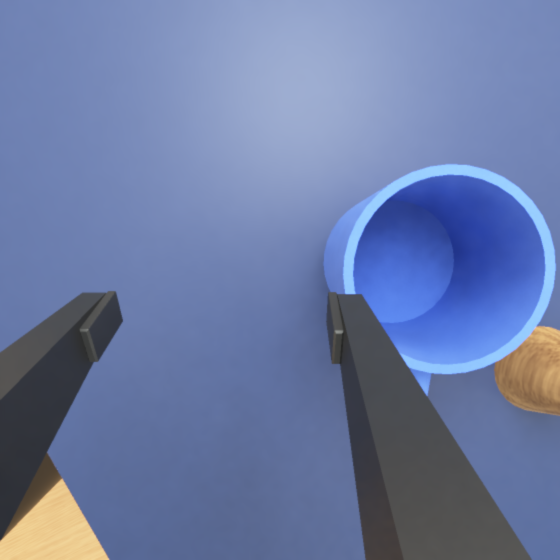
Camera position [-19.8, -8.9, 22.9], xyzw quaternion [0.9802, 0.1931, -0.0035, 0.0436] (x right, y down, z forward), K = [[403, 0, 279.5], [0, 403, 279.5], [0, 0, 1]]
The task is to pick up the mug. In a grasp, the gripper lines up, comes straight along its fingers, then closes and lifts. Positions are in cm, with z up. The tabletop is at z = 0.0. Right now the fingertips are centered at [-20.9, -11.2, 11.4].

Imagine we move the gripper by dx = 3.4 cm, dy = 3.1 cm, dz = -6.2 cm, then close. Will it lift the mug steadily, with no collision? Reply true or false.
true

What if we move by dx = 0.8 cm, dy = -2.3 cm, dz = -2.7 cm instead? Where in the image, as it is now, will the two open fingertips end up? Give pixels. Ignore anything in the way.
[151, 361] and [316, 362]

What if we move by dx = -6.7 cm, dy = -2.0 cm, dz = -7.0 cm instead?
[35, 269] and [163, 269]

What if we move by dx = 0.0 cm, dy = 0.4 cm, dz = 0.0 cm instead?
[125, 292] and [332, 293]

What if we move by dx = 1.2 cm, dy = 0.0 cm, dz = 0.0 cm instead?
[158, 320] and [365, 321]

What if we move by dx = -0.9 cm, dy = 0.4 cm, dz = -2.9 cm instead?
[135, 273] and [301, 274]

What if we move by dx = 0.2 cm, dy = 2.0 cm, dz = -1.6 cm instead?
[168, 243] and [352, 243]

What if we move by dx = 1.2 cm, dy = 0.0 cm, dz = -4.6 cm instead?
[195, 300] and [344, 301]

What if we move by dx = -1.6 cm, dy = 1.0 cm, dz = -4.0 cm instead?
[133, 250] and [288, 250]
